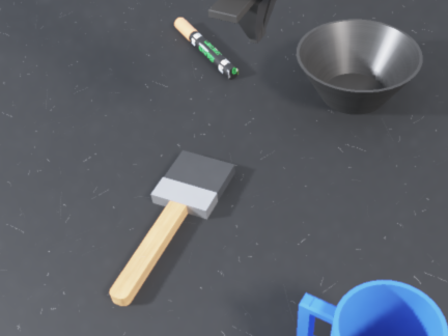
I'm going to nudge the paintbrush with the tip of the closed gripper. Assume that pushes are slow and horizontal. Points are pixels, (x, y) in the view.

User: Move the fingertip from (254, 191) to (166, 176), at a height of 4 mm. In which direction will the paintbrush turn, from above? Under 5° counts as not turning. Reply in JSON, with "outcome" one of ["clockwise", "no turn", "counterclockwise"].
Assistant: {"outcome": "counterclockwise"}
